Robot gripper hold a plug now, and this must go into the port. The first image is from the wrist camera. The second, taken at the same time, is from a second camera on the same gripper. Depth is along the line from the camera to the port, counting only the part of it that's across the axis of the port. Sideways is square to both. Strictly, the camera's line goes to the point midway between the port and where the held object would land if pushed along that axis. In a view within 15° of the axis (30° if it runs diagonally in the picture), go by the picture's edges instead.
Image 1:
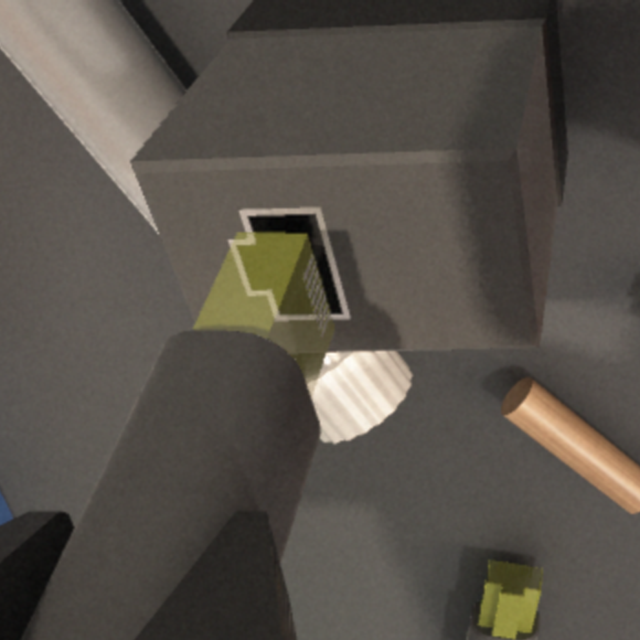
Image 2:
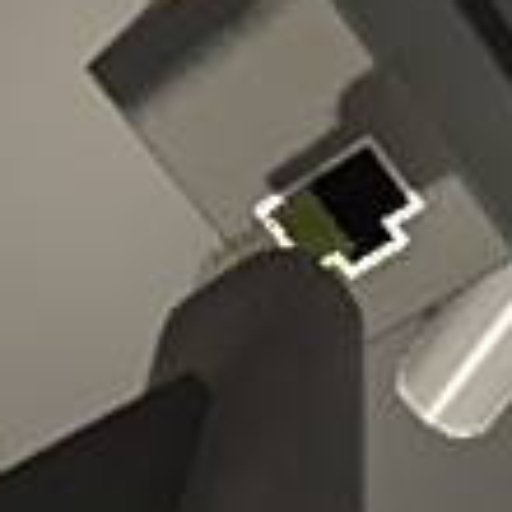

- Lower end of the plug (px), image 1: (289, 280)
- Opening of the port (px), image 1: (297, 266)
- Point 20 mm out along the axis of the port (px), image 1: (242, 382)
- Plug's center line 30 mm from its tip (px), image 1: (192, 528)
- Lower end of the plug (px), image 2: (275, 250)
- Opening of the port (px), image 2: (338, 207)
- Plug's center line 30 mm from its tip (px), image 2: (246, 443)
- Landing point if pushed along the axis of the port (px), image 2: (293, 207)
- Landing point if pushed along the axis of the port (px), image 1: (310, 236)

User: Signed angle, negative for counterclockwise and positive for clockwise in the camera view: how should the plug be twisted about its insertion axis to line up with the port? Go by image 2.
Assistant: -3°

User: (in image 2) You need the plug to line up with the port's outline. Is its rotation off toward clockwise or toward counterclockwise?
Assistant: It's off toward clockwise.

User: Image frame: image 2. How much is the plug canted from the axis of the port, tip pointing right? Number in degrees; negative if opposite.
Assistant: -6

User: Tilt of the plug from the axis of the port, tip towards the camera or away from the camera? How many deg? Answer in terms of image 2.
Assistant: Away, 5°

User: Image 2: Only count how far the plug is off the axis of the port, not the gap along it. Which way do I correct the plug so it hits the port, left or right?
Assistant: right

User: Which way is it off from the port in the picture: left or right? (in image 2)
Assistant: Left

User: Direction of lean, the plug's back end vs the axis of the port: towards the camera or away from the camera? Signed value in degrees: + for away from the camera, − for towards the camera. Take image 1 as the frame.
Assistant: +7

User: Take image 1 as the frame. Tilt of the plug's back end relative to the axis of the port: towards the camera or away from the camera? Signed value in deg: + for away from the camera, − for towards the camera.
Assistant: +7
